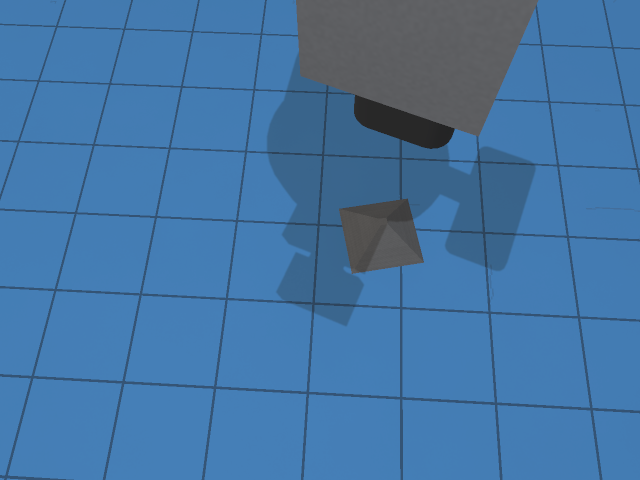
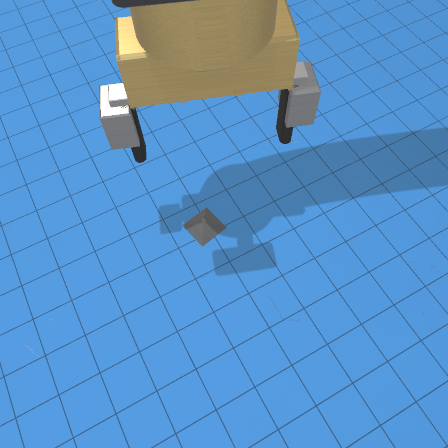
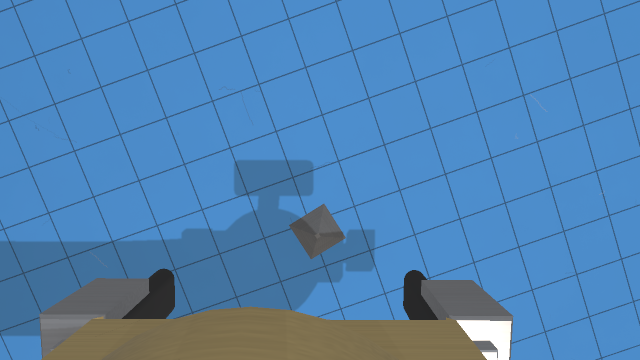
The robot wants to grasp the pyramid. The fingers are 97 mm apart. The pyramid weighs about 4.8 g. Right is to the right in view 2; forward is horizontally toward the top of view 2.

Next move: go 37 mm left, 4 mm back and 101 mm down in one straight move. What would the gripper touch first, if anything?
Nothing
